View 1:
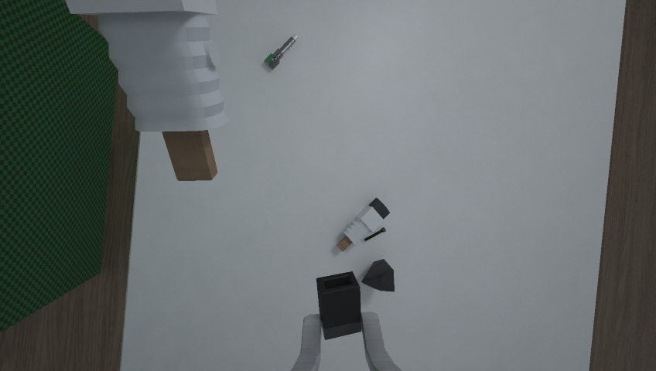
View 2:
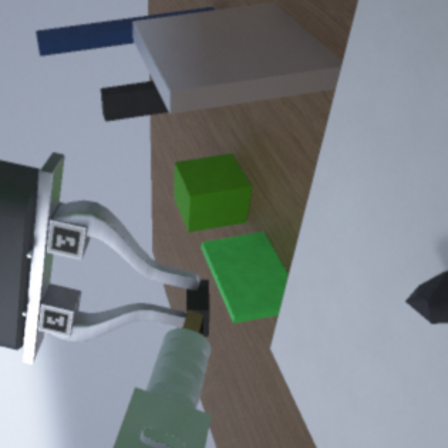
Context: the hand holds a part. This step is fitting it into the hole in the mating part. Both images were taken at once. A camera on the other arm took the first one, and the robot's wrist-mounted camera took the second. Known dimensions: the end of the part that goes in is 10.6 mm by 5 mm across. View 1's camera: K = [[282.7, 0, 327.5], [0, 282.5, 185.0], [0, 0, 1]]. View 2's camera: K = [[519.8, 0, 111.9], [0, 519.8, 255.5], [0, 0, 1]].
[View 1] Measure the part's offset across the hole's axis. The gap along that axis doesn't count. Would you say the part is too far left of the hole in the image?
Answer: Yes
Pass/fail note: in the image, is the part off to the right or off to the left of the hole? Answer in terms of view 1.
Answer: Off to the left
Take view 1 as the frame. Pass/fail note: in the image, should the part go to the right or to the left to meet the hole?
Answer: To the right
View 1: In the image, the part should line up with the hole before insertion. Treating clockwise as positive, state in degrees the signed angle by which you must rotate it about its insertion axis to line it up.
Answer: -14°
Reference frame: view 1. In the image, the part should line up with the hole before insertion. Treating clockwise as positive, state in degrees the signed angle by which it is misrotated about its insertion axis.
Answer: +14°
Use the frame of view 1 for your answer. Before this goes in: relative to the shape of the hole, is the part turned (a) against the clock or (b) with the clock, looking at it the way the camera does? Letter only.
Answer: b
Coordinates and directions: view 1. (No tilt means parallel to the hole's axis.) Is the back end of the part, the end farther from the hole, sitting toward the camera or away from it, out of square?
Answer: Toward the camera
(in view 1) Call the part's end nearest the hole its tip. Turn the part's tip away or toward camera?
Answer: toward
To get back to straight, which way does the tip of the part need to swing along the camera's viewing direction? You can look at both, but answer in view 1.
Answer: Toward the camera
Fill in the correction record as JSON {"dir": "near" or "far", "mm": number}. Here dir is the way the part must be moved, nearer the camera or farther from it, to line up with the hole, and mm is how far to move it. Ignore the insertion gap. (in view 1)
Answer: {"dir": "far", "mm": 2.8}
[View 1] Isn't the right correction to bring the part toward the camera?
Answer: No
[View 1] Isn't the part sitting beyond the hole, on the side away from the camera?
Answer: No
